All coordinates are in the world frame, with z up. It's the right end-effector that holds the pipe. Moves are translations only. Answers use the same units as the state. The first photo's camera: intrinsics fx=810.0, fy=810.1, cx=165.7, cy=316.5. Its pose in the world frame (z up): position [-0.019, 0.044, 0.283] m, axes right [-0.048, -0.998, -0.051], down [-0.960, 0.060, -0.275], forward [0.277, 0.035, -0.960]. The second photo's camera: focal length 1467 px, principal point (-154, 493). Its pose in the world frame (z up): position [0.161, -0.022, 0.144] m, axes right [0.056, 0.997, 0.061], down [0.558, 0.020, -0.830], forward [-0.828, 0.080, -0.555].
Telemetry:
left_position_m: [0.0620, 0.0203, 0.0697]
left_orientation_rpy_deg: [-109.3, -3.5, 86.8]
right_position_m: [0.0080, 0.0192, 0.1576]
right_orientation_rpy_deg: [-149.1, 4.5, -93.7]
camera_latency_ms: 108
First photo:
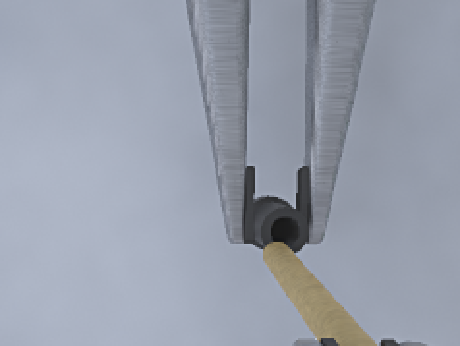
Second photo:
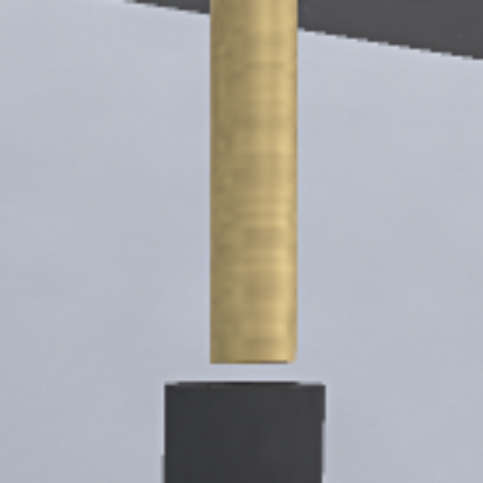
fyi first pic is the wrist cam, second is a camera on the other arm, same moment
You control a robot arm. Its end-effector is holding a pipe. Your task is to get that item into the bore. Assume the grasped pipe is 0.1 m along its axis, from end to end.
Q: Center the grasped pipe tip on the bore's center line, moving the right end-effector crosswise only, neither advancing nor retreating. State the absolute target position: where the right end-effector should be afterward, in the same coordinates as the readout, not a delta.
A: [0.0131, 0.0165, 0.1601]
